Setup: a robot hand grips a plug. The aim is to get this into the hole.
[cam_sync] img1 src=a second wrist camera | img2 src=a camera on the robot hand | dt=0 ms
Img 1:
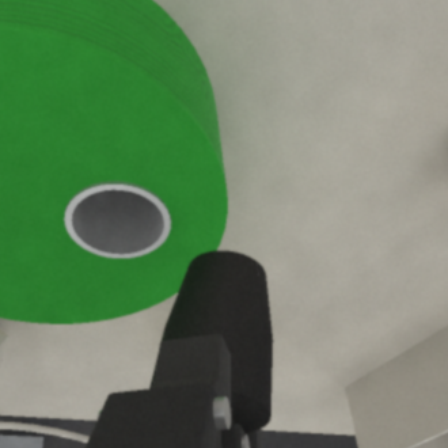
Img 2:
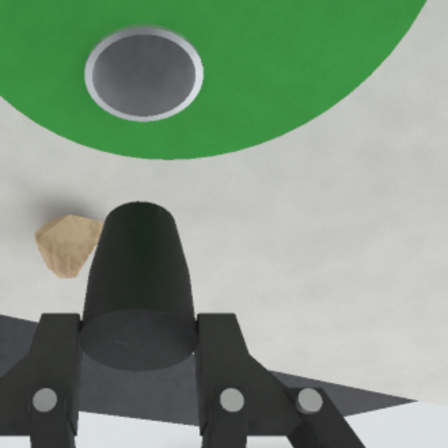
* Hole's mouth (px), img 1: (118, 224)
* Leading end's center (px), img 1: (226, 274)
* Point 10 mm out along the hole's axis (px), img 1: (117, 251)
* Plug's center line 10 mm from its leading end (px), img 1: (222, 309)
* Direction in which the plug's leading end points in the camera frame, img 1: [0.12, -0.85, 0.52]
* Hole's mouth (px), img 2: (143, 79)
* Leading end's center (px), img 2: (140, 227)
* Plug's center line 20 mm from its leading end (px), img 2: (139, 287)
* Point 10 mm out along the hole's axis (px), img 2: (144, 109)
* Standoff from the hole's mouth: 24.6 mm
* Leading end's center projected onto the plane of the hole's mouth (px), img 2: (139, 155)
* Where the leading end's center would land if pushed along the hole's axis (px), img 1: (218, 203)
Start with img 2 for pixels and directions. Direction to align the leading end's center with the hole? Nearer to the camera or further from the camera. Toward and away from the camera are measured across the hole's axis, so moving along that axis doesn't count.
Nearer
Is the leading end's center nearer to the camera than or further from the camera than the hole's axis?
Further
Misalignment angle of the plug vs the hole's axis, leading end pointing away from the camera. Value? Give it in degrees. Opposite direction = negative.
12
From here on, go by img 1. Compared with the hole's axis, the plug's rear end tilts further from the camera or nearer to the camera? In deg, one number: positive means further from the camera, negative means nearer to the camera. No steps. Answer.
4
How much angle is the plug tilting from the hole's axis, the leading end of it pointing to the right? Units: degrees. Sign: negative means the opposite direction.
11
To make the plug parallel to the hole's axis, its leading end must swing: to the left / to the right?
Left
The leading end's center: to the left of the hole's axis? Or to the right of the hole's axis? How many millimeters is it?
Right, 27.2 mm
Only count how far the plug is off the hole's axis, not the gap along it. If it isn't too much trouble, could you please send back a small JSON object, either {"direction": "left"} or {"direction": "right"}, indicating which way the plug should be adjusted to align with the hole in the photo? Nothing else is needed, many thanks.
{"direction": "left"}
